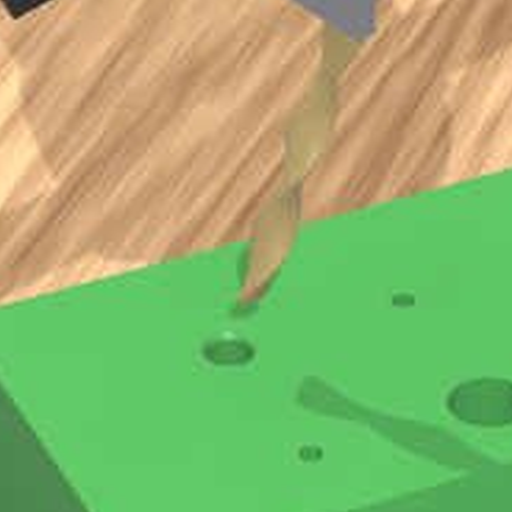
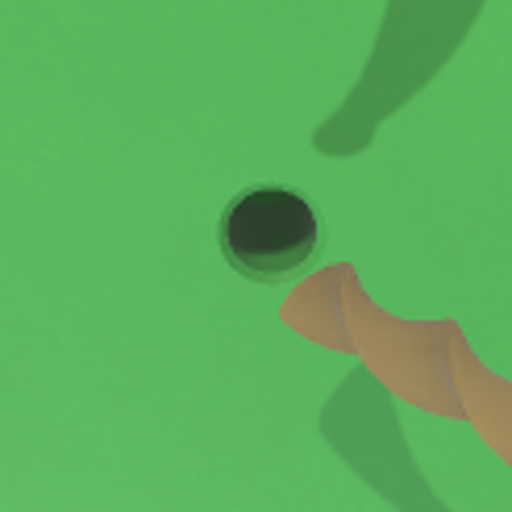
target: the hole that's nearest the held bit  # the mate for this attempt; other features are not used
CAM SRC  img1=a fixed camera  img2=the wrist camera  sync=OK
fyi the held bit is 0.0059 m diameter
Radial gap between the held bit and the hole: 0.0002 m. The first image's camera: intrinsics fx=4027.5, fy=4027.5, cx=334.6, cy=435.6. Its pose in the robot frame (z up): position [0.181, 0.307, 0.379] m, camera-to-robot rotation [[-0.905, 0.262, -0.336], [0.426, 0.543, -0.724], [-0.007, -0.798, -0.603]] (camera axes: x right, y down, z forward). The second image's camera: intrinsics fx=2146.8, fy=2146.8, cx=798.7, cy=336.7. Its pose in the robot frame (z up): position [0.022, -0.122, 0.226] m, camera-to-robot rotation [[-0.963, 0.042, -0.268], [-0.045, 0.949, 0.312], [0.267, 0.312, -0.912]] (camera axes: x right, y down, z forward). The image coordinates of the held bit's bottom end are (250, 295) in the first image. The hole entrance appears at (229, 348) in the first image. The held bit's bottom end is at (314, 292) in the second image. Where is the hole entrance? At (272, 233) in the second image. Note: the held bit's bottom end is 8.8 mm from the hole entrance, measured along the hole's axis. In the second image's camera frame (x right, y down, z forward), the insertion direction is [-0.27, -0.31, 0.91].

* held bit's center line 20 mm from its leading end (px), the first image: (299, 158)
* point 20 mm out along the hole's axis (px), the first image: (226, 219)
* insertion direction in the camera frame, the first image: [0.01, 0.80, 0.60]
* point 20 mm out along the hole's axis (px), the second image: (286, 319)
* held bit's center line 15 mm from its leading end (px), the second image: (417, 353)
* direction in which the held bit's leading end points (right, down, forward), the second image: [-0.60, -0.27, 0.76]
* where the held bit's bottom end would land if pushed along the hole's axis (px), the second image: (307, 256)
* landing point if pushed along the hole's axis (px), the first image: (252, 351)
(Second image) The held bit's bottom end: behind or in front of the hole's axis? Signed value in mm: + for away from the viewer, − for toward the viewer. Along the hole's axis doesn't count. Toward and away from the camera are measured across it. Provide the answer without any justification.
2
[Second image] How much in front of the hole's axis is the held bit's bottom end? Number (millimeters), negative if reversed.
-2
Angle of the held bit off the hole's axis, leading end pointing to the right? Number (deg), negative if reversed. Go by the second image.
-21
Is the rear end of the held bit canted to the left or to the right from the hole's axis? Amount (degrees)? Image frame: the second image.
21° right
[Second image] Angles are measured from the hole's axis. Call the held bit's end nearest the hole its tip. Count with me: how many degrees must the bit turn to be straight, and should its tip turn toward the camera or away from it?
3 degrees, away from the camera.
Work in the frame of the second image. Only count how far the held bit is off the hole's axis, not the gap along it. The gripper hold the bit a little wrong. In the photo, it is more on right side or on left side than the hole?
Right side
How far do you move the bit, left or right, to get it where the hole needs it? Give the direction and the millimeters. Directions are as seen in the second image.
2 mm left
